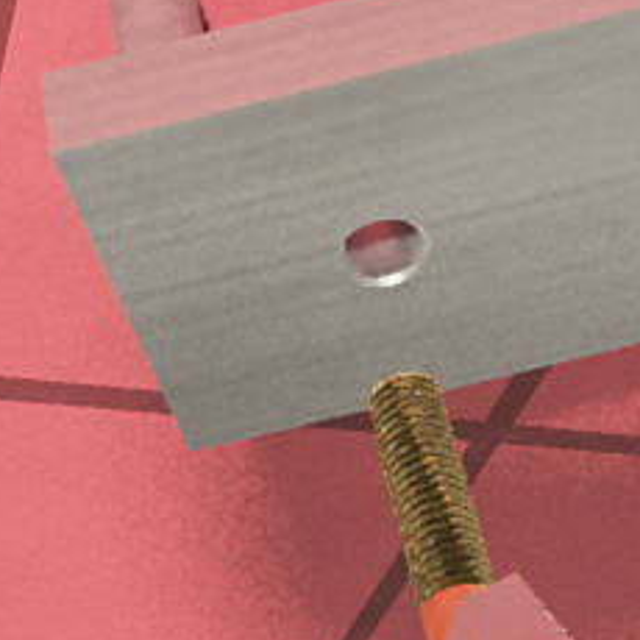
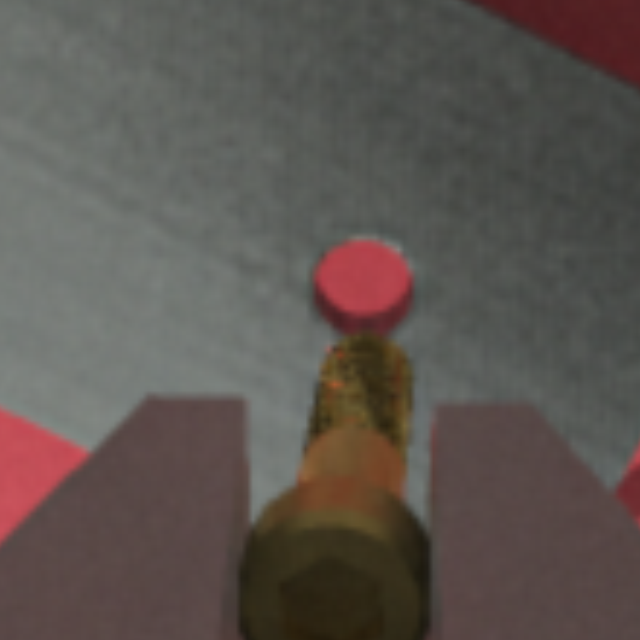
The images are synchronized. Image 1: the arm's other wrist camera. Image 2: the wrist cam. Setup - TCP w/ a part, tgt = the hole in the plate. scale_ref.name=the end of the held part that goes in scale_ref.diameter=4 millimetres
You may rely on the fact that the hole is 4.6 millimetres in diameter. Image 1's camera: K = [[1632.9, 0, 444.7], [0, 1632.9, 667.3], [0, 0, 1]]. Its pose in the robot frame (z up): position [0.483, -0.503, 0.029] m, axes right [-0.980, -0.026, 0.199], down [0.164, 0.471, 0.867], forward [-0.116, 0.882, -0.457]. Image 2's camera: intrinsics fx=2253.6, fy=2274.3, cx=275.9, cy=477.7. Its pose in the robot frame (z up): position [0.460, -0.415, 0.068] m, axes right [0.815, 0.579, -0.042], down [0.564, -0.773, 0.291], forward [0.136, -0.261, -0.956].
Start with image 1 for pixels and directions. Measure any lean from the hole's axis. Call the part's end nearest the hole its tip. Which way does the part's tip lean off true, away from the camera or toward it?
Away

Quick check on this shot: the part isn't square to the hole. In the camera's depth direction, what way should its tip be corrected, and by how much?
Toward the camera, 2°

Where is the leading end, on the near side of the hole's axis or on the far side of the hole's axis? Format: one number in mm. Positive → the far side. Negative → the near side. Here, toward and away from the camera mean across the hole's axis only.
-1.0

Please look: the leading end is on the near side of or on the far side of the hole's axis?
near side

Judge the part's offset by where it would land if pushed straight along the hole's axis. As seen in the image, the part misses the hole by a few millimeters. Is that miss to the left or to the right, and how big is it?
To the left, 0.8 mm
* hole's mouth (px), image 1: (384, 253)
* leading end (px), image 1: (403, 395)
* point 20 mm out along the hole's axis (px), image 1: (456, 551)
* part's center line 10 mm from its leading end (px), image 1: (444, 550)
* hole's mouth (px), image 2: (363, 291)
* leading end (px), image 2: (367, 377)
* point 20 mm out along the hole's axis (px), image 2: (360, 406)
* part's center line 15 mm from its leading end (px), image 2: (349, 491)
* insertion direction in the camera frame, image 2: [0.04, -0.29, 0.96]
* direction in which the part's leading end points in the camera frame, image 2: [0.08, -0.31, 0.95]
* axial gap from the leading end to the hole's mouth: 10.6 mm
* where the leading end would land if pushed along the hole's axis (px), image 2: (368, 319)
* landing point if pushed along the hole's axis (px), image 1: (367, 244)
